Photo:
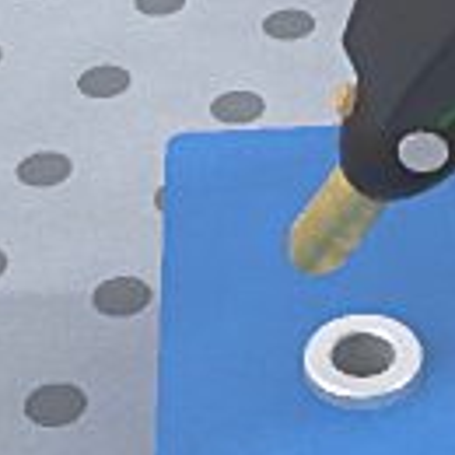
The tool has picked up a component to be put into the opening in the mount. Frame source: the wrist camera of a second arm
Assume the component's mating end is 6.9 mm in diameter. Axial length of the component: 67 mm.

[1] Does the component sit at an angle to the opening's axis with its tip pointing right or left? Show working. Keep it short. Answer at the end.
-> Tip at x=305, y=261
20 mm back along its center line: x=392, y=145
If it were straight, that would be at x=295, y=117
The difference has a component of 95.4 px right
At about 9.56 px/mm, that's 95.4 / 9.56 = 10.0 mm
Its tail end leans asin(10.0 / 20) = 30° that way, so its tip points left
So: Left
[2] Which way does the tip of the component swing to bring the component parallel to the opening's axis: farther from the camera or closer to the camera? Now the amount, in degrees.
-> 7 degrees closer
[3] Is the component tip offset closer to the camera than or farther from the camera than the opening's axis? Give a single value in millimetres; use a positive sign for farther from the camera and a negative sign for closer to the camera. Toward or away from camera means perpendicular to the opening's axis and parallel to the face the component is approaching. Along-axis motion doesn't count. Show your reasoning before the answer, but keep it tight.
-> Tip at x=305, y=261, opening at x=362, y=352
Gap along the axis ≈ 10.1 mm
Pushed straight in, it lands at x=309, y=327
Its miss has a component of 27.6 px farther from the camera
Scale that way ≈ 6.07 px/mm
Offset = 27.6 / 6.07 = 4.5 mm
So: 4.5
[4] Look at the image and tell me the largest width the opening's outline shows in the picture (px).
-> 65
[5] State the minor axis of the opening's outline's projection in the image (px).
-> 45
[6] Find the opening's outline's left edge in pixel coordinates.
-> x=330, y=354
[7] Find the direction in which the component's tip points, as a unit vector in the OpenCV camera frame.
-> [-0.48, 0.53, 0.70]
